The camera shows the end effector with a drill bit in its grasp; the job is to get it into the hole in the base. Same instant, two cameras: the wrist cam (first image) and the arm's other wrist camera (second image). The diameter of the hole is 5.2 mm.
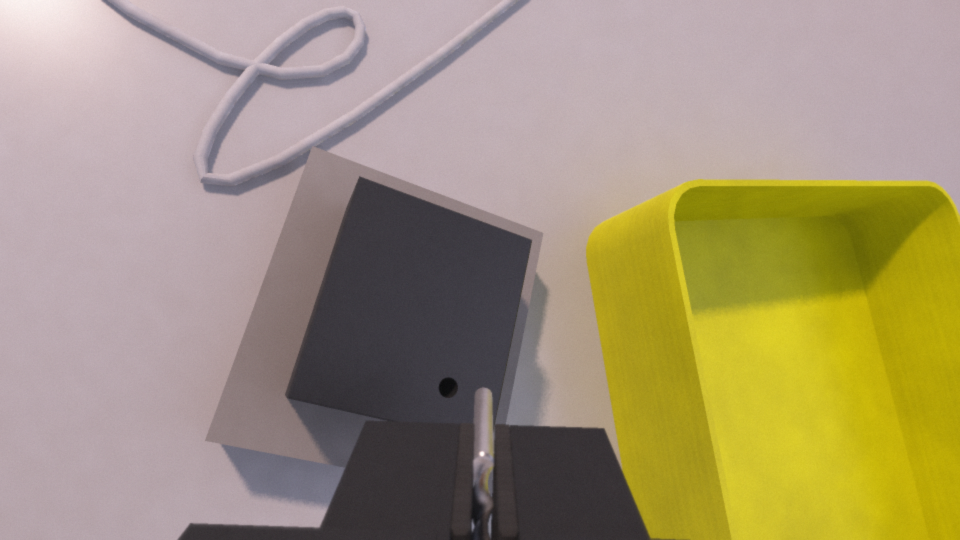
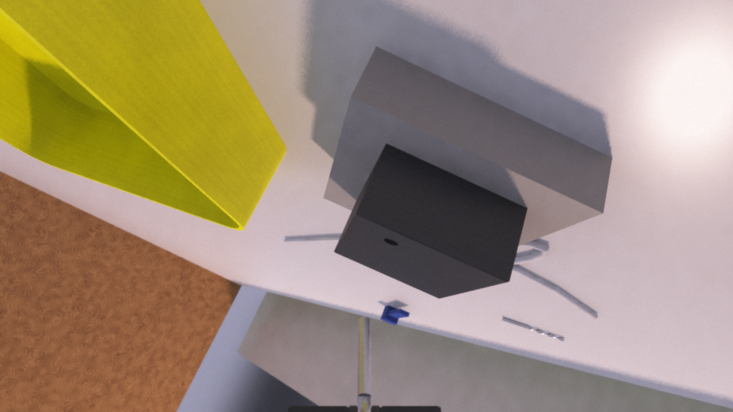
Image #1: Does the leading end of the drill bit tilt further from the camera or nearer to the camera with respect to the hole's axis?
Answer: Further
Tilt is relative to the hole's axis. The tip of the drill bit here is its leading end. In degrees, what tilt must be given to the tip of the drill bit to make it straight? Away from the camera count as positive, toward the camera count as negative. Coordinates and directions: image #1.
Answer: -21°
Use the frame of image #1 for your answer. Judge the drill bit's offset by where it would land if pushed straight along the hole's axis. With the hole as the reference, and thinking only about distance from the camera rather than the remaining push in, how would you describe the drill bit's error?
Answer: Closer to the camera than the target
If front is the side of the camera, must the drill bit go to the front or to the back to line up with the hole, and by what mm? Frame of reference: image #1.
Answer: To the back, 0.9 mm.
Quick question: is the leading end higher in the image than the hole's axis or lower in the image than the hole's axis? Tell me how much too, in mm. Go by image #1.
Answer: 1.1 mm lower
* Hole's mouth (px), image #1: (448, 387)
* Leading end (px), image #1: (483, 394)
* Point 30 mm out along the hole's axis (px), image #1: (494, 389)
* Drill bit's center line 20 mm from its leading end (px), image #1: (483, 451)
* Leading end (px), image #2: (364, 319)
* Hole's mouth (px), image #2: (391, 242)
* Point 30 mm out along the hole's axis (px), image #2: (357, 330)
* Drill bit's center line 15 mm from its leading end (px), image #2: (364, 367)
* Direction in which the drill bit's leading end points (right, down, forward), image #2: [0.00, -0.64, 0.77]
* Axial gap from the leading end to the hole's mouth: 26.3 mm
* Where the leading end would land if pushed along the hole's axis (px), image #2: (393, 242)
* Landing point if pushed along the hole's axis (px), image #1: (444, 391)
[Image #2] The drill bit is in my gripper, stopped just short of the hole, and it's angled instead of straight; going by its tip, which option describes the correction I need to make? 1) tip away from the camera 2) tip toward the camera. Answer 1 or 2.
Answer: 2
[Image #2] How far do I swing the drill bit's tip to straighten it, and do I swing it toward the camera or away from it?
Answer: 29°, toward the camera
